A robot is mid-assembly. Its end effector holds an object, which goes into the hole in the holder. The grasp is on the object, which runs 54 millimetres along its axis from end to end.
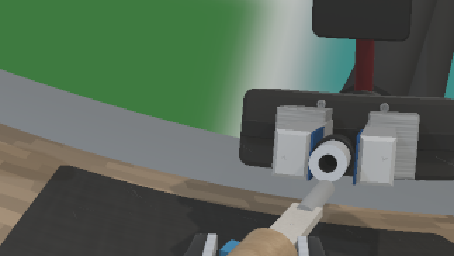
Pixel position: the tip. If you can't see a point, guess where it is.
(325, 187)

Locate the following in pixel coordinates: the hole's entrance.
(327, 163)

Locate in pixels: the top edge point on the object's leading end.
(325, 179)

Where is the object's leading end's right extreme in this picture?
(334, 188)

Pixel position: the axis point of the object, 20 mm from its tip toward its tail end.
(299, 219)

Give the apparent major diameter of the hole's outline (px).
18

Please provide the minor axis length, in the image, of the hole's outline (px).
17

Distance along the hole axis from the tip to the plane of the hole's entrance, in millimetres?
Can't tell exactly when looking along the axis: probably 19 to 37 mm. A side view would settle it.

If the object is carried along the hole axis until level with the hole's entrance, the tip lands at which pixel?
(335, 173)

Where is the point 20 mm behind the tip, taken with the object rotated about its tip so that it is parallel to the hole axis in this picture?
(315, 203)

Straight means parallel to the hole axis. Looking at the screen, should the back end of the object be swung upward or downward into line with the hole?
upward

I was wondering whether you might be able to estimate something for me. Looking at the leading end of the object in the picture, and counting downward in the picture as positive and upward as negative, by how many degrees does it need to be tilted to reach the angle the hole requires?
+14°

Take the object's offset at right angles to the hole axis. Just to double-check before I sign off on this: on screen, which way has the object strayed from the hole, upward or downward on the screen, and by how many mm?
Downward, 3.5 mm

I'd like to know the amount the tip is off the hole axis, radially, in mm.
4.3
